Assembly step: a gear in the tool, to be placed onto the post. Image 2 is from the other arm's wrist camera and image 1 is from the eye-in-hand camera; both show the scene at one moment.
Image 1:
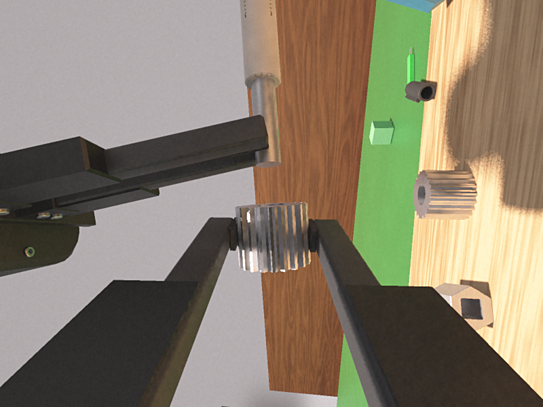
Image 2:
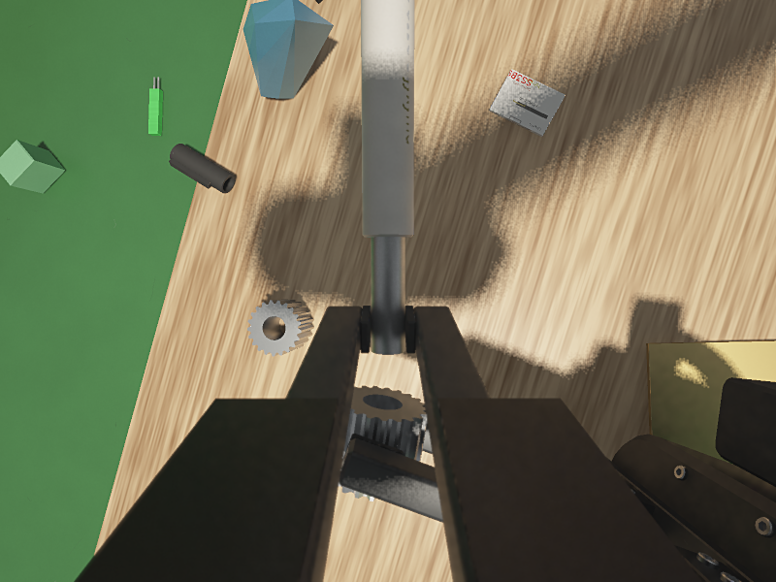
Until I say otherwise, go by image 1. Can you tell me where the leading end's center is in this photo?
(271, 204)
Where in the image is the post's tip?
(268, 164)
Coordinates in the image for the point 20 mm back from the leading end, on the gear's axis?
(274, 253)
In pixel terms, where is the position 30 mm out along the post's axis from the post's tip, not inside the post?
(273, 238)
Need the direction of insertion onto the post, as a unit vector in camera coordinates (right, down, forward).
[-0.07, -0.99, 0.10]
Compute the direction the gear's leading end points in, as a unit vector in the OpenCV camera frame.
[-0.06, -1.00, -0.05]
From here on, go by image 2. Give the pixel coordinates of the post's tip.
(388, 350)
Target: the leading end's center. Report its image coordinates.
(382, 401)
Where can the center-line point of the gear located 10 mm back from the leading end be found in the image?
(377, 432)
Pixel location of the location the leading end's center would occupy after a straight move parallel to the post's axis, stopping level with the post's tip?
(382, 350)
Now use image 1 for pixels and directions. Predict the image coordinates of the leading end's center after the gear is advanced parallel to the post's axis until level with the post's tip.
(268, 165)
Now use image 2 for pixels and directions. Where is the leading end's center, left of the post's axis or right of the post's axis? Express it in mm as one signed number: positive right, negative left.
-1.7
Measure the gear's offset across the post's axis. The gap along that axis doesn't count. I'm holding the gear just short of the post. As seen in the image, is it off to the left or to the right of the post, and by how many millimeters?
To the left, 1.7 mm
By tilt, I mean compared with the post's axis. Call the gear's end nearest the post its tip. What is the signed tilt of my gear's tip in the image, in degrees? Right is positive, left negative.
9°
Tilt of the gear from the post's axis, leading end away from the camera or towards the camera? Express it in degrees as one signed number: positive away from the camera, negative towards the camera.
0
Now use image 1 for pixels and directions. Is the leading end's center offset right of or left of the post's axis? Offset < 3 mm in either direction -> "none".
none
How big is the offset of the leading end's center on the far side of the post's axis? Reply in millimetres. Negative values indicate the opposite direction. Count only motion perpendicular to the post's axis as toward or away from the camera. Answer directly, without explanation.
1.7
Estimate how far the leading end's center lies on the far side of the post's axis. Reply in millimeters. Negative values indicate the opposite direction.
1.7
